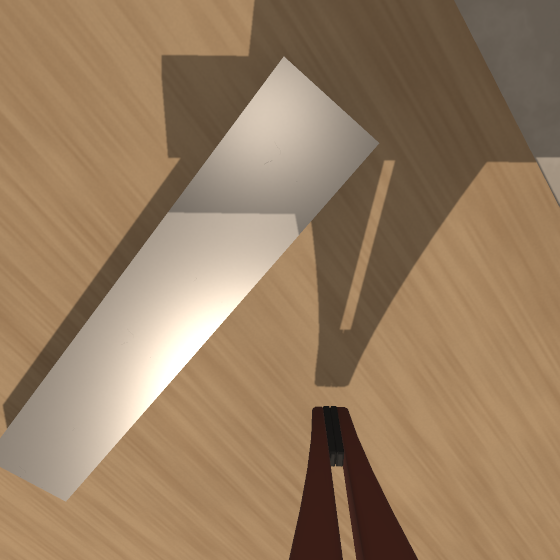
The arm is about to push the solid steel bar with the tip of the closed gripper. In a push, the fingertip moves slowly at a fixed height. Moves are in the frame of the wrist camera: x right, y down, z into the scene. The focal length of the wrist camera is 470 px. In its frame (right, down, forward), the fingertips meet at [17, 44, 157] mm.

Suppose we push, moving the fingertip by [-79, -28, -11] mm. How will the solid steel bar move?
It slides, and turns clockwise by about 25° (seen from above).
